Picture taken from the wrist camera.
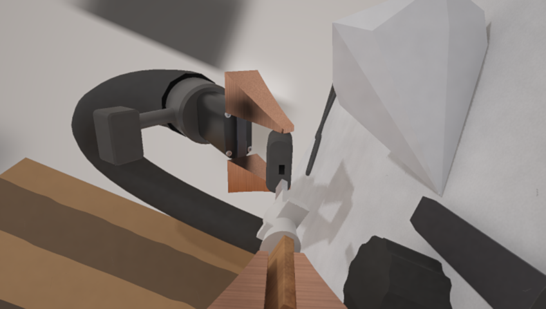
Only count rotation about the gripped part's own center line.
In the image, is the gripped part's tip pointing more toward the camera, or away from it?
Away
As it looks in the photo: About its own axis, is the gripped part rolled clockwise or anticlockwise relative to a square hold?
Clockwise
